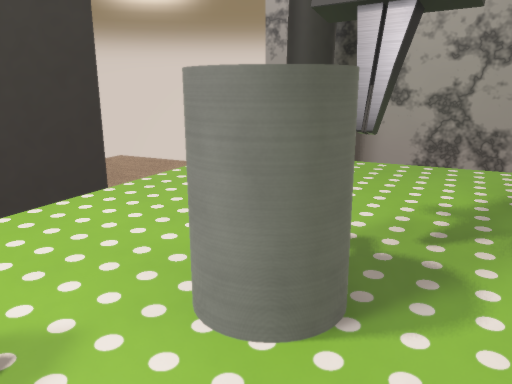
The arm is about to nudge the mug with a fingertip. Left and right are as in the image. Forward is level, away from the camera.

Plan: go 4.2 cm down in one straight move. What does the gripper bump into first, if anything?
Nothing
